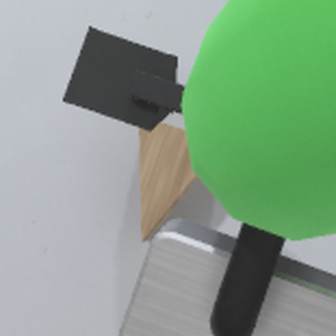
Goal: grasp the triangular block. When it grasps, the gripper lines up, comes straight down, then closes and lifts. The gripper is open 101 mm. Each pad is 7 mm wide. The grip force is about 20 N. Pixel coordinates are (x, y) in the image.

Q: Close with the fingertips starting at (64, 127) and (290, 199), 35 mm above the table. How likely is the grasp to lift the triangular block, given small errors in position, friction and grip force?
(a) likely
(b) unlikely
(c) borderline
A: b
